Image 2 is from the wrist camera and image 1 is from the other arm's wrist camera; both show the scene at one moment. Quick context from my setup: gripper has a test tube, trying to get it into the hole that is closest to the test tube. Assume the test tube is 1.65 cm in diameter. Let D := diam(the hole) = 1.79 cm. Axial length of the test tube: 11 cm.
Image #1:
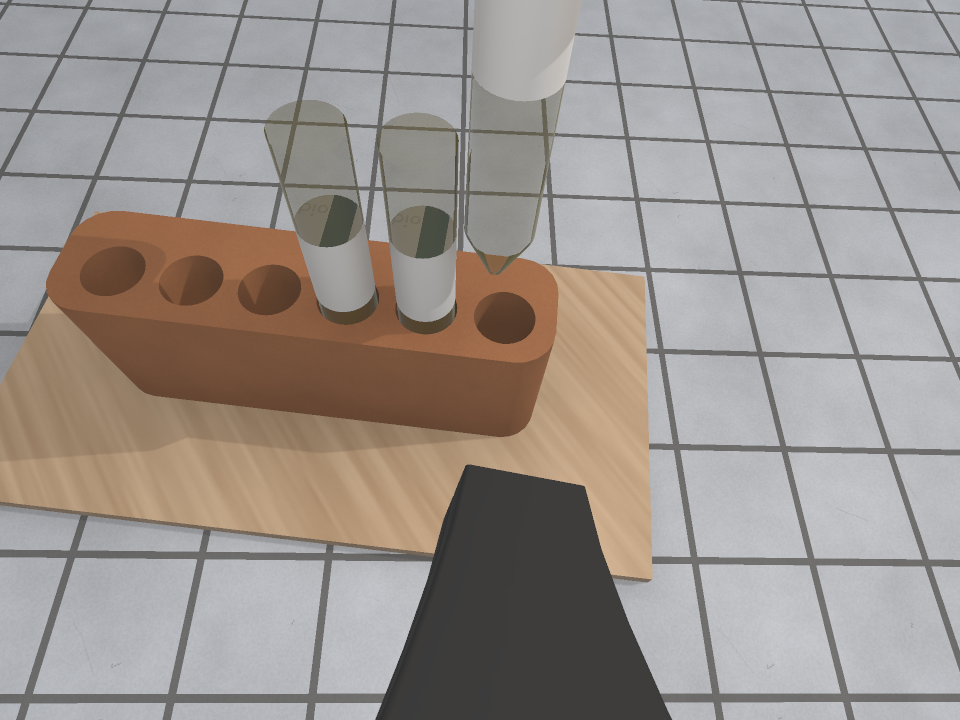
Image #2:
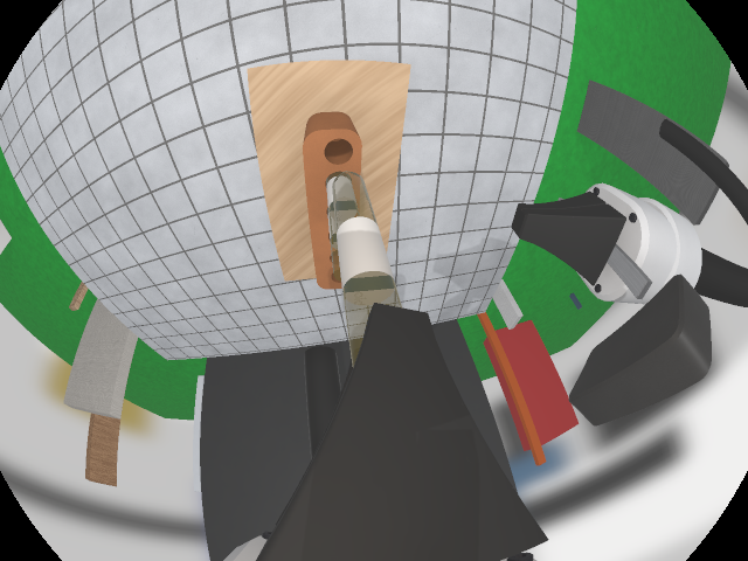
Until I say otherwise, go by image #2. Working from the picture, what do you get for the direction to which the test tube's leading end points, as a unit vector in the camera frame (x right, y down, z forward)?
[-0.17, -0.74, 0.65]
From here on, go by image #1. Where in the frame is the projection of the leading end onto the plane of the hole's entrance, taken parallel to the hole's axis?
(488, 322)
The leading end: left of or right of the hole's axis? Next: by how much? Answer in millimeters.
Left, 4.3 mm
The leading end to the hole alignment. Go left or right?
Right
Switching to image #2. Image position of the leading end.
(346, 174)
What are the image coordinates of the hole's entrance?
(338, 151)
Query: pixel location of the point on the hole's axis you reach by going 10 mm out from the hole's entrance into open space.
(339, 157)
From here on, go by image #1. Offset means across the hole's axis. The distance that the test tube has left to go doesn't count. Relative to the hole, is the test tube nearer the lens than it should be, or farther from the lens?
Nearer
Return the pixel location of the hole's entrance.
(504, 317)
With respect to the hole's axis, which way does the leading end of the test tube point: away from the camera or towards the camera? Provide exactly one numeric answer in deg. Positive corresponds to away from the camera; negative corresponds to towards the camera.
-1
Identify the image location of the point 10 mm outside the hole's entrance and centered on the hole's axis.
(507, 297)
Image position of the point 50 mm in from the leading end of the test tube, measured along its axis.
(516, 94)
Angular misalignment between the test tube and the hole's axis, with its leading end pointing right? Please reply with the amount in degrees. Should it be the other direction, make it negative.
0
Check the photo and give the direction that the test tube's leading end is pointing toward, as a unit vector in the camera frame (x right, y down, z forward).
[-0.06, 0.49, 0.87]
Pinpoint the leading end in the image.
(495, 268)
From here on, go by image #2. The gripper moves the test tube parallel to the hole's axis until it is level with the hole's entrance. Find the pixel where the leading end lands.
(342, 158)
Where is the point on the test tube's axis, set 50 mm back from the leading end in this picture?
(356, 226)
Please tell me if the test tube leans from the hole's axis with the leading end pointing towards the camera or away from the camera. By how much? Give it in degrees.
0°
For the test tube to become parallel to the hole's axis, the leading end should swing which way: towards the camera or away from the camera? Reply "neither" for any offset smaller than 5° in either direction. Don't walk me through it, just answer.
neither
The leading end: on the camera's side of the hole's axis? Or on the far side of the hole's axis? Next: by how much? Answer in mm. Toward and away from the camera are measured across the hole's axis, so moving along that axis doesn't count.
Far side, 4.8 mm
